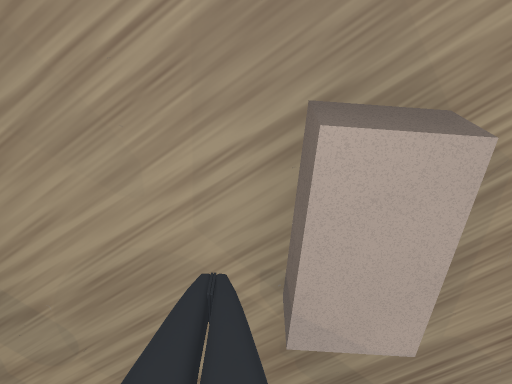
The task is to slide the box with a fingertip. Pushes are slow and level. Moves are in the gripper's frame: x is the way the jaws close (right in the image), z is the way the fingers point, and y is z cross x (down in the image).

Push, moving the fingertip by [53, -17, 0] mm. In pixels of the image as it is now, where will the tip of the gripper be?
[332, 259]

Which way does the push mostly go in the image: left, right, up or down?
right

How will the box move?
It slides along with almost no turn.

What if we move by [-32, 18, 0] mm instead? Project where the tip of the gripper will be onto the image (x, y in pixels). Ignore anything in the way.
[149, 314]

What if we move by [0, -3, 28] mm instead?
[220, 246]
